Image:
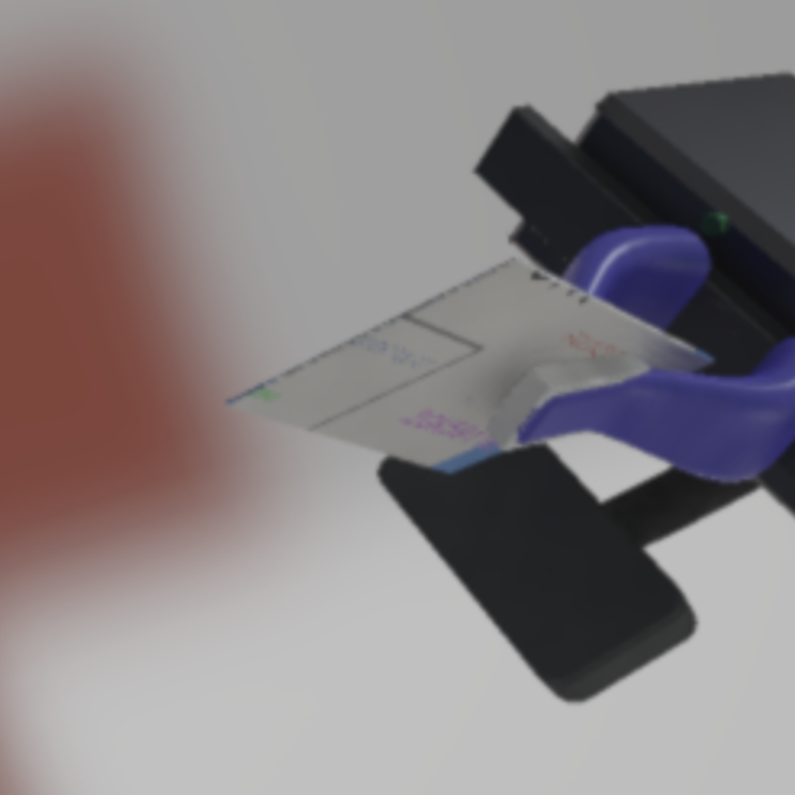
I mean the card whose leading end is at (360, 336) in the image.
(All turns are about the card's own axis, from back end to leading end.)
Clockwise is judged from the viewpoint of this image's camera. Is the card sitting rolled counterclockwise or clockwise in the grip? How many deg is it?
clockwise, 17 deg
